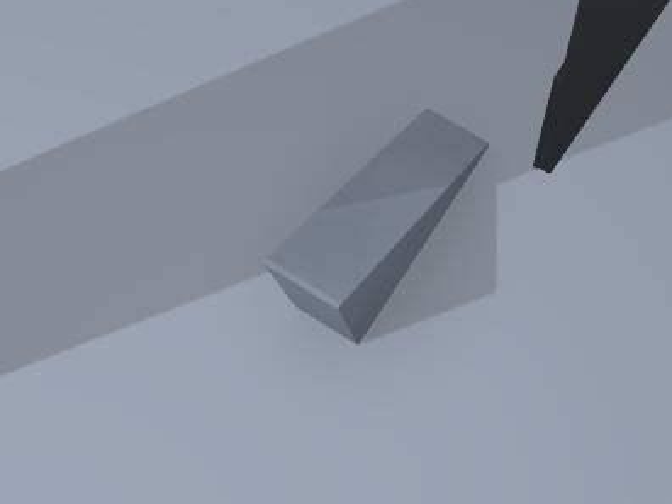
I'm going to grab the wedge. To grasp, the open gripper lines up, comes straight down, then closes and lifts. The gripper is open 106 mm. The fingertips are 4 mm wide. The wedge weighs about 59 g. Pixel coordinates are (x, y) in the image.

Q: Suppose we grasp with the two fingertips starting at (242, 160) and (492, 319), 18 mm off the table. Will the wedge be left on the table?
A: No
